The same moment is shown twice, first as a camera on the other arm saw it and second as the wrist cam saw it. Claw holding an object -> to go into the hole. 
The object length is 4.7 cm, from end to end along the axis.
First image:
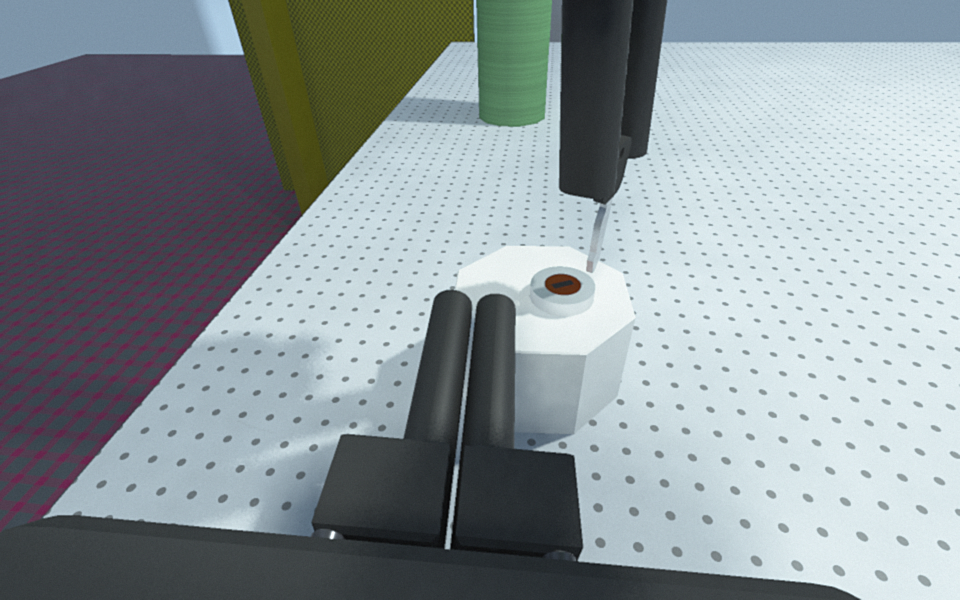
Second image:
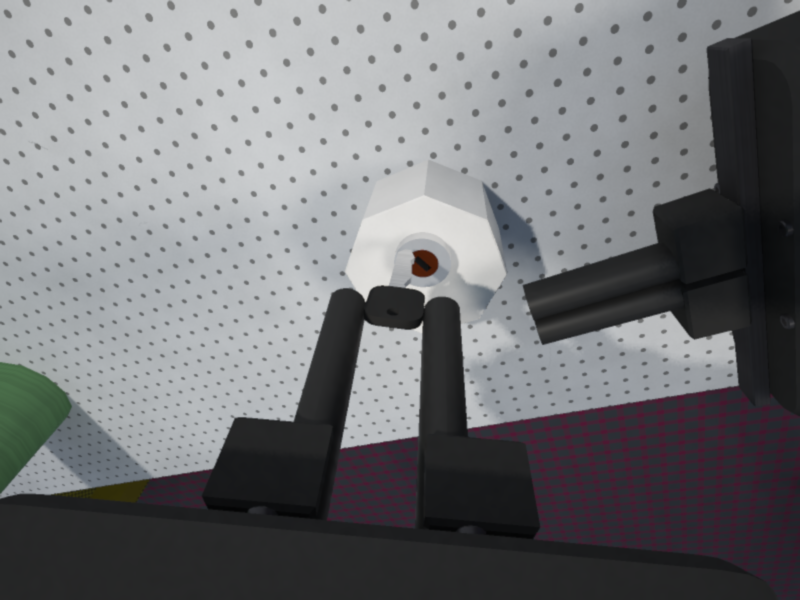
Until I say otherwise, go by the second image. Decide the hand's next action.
Swing the object's back end 3° farther from the camera, pivoting on its tip. Turn it 39° clockwise, as seen from its back end. Shift the object 6 mm right and 7 mm farther from the camera. Then slide it straight in.
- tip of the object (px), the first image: [590, 270]
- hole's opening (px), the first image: [562, 284]
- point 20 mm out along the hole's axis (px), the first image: [567, 235]
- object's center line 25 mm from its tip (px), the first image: [604, 207]
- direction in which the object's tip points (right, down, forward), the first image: [-0.04, 0.79, 0.62]
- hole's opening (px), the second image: [422, 263]
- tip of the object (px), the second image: [407, 252]
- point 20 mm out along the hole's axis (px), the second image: [419, 292]
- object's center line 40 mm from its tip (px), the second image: [394, 310]
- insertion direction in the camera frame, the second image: [0.09, -0.59, 0.80]
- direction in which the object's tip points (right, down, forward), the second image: [0.12, -0.54, 0.83]
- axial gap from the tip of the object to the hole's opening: 5 mm
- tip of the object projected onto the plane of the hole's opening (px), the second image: [408, 246]
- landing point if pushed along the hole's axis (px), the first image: [588, 281]
